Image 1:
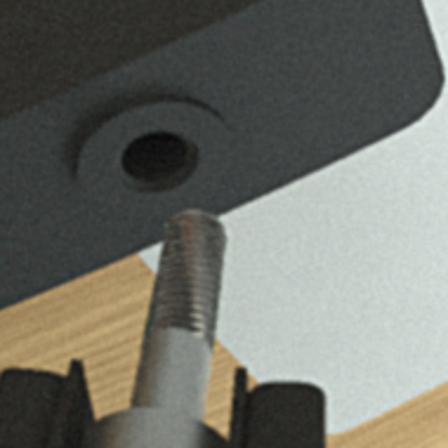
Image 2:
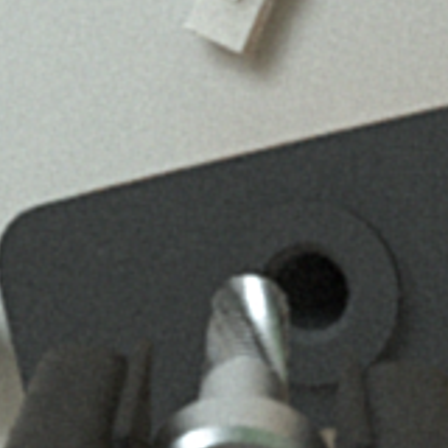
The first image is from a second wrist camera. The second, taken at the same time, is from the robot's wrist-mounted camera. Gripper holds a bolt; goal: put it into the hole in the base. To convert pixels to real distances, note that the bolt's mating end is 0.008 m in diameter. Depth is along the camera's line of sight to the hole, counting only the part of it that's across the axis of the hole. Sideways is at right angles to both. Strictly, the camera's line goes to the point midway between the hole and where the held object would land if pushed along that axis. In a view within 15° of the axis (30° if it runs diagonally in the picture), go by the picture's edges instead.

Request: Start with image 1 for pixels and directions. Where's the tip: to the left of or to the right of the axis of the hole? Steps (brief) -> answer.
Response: Tip at (196, 232), hole at (156, 162)
Gap along the axis ≈ 13.3 mm
Pushed straight in, it lands at (173, 159)
Its miss has a component of 16.6 px right
Scale that way ≈ 7.45 px/mm
Offset = 16.6 / 7.45 = 2.2 mm
=> right

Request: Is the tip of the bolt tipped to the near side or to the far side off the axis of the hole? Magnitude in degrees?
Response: far side, 13°

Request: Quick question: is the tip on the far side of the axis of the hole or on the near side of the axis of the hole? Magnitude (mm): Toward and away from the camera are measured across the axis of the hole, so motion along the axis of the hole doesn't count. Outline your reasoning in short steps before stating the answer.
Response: Image 1: tip at (196, 232), hole at (156, 162)
Image 2: tip at (249, 309), hole at (307, 293)
Let g be the gap along the axis, d the offset away from image 1's camera, and s the offset to the right in image 1
s ≈ 2.2 mm
In image 1 it looks 9.8 mm out along the axis: 0.72 g + 0.7 d - 0.01 s = 9.8
In image 2 it looks -1.3 mm across the axis (down is positive): -0.89 d - 0.45 s = -1.3
Solving: g = 13.3 mm, d = 0.3 mm
=> far side, 0.3 mm
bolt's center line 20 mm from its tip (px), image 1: (177, 346)
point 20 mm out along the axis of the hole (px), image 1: (191, 276)
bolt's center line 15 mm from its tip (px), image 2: (245, 370)
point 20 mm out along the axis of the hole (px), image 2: (247, 324)
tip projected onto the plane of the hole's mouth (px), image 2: (288, 290)
